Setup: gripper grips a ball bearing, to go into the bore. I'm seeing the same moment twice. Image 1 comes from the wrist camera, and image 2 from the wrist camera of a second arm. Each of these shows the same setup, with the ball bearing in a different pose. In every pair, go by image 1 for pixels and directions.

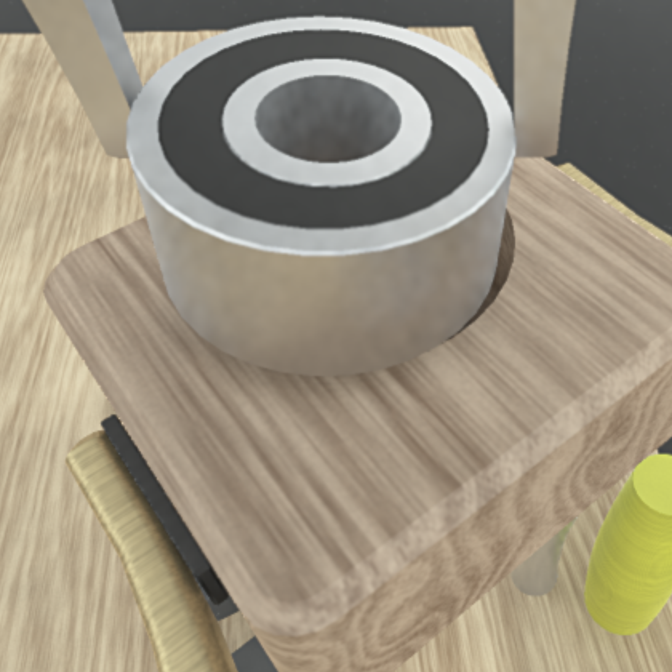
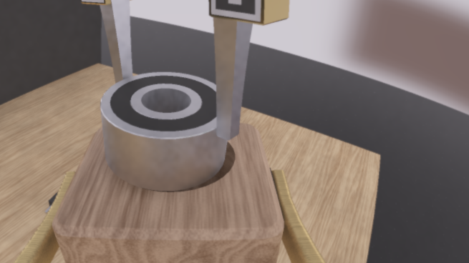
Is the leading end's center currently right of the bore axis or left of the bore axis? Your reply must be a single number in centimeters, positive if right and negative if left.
-0.27
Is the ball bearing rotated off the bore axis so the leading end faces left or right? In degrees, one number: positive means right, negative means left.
-7
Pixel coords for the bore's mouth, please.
[355, 242]
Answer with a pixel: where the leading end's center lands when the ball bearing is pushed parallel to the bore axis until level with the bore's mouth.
[338, 257]

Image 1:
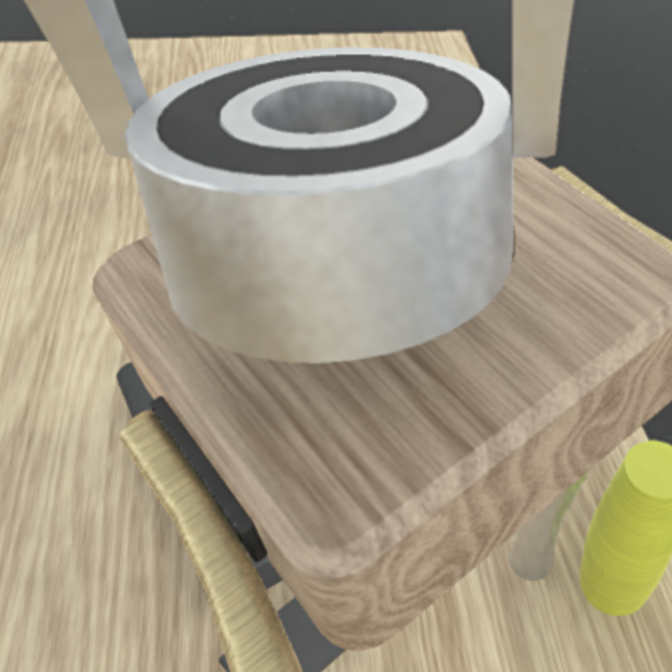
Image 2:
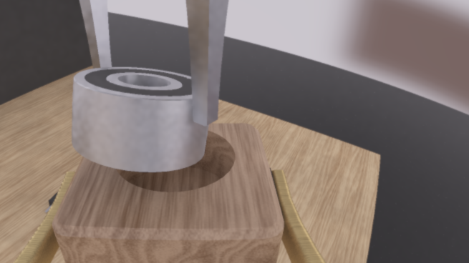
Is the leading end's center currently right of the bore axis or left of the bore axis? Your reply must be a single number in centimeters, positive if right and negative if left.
-0.43
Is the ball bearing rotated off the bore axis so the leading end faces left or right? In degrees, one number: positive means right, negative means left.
-3
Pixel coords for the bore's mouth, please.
[371, 240]
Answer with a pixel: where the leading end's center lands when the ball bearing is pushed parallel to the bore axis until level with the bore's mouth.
[357, 317]

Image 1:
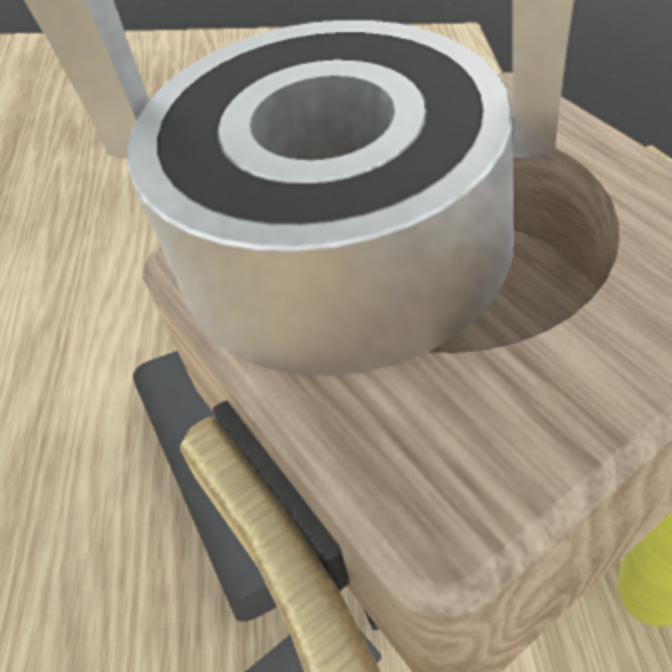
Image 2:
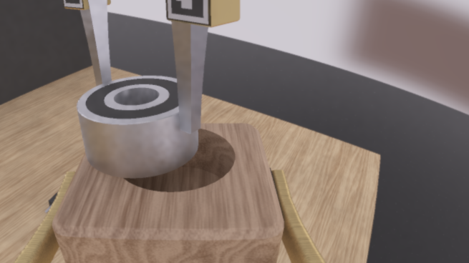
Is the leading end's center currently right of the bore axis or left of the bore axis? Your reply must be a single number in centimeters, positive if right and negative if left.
-1.51
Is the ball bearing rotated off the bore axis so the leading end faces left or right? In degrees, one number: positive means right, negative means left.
1
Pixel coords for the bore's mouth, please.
[456, 224]
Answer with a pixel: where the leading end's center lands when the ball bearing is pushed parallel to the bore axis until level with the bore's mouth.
[350, 245]

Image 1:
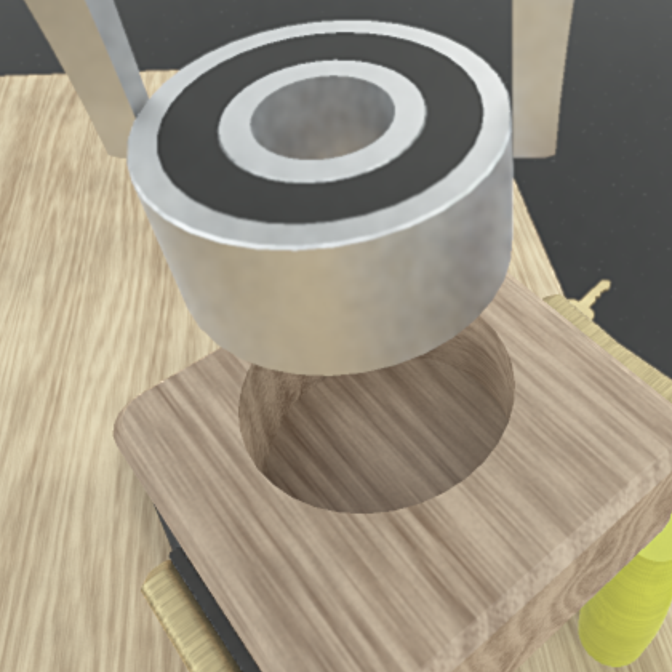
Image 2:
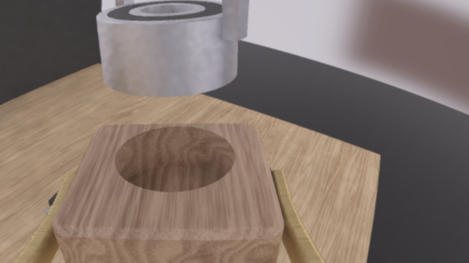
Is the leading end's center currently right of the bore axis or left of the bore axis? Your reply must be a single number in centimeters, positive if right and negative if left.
0.00
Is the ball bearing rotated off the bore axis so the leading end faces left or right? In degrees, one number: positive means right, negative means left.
0
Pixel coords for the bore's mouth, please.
[378, 387]
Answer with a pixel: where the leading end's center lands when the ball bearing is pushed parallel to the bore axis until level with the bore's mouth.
[378, 387]
